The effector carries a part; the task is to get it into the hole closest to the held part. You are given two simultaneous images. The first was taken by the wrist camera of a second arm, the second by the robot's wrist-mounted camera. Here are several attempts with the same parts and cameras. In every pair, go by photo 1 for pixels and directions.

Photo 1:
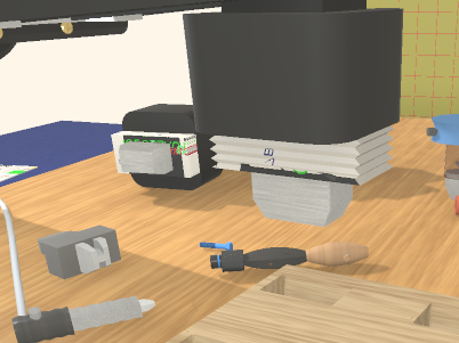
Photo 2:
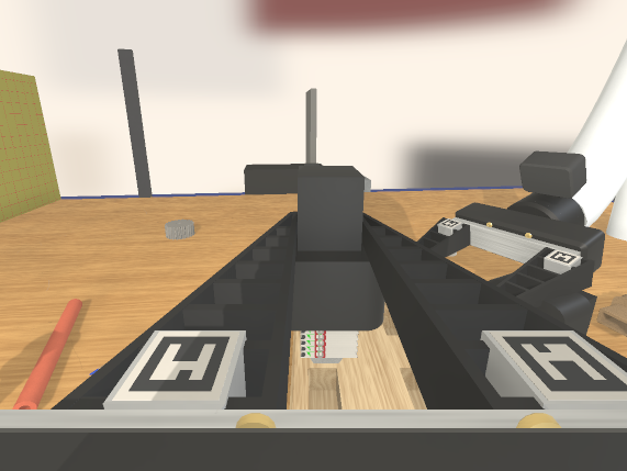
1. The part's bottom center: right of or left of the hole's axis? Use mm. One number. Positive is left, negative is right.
0
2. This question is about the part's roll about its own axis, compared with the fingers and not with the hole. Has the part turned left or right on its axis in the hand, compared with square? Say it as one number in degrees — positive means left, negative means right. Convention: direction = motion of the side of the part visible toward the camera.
0
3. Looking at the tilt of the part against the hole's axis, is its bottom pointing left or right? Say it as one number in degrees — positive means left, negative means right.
0
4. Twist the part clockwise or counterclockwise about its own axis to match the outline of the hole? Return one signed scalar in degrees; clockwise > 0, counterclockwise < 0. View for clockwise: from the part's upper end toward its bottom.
0
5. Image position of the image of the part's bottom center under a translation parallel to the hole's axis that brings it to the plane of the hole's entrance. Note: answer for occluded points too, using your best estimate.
[306, 288]
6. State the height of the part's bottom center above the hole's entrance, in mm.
29 mm

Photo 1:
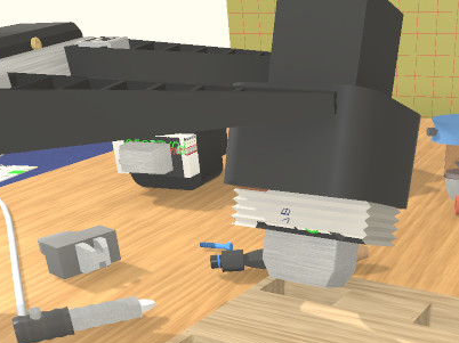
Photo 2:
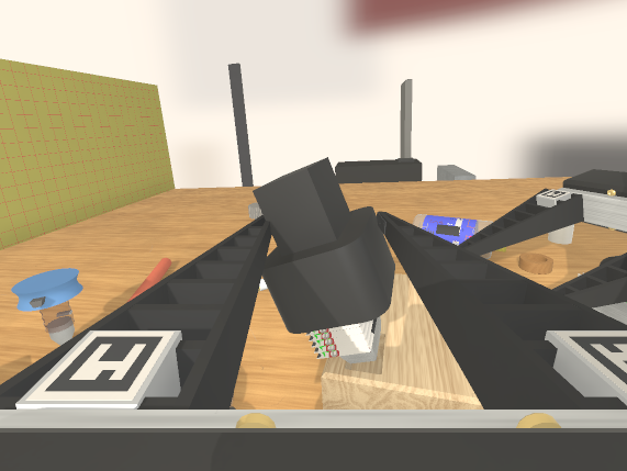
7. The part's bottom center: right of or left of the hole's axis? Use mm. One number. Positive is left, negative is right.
0
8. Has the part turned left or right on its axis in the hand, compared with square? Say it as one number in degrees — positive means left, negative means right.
20
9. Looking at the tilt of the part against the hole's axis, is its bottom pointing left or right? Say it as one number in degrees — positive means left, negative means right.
9
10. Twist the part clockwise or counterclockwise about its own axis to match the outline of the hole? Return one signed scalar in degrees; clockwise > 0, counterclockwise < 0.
-2
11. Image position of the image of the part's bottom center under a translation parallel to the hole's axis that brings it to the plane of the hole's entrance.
[306, 288]
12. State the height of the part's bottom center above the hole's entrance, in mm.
3 mm

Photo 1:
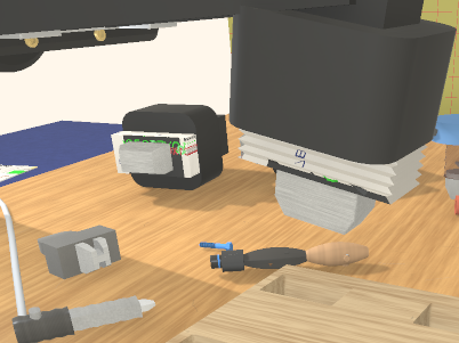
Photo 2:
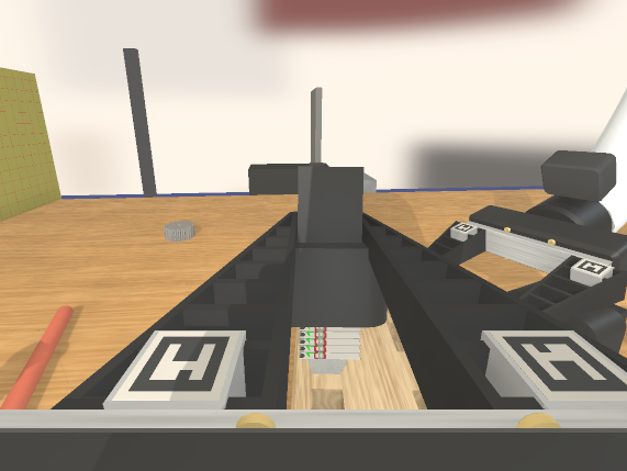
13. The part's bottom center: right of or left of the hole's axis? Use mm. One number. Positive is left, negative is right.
-7
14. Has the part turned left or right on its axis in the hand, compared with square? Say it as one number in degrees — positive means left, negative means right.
0
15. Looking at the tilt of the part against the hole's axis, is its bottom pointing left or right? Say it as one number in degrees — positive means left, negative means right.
8
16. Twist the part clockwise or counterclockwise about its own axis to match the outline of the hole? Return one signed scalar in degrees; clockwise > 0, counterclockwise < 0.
1
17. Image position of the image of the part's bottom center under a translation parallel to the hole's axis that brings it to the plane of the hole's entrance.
[324, 290]
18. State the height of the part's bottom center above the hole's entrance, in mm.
28 mm

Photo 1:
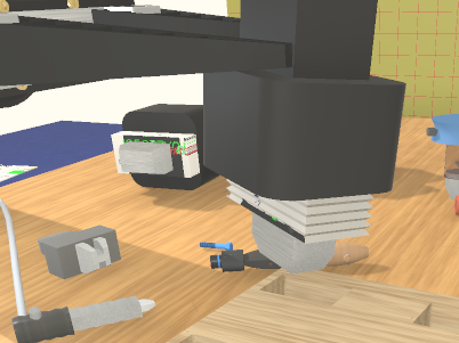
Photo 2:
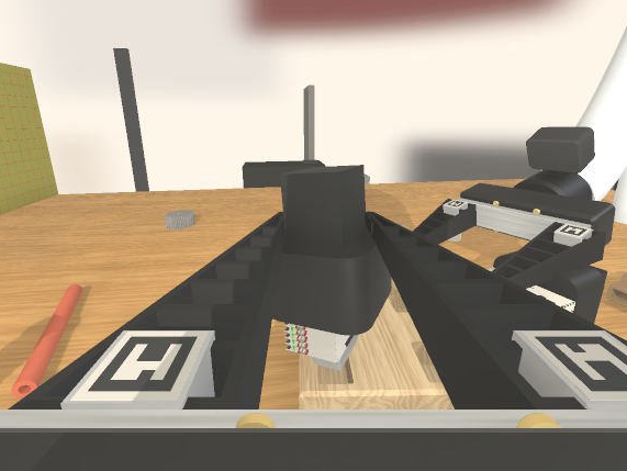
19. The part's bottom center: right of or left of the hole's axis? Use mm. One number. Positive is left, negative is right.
5
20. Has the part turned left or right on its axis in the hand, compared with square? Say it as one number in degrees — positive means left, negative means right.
28
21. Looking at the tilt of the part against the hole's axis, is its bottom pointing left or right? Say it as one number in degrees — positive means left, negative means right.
6
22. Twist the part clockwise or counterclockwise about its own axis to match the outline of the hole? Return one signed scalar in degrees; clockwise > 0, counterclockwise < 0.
-28
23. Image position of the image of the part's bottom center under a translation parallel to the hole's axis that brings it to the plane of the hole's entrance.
[292, 286]
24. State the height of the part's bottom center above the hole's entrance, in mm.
11 mm
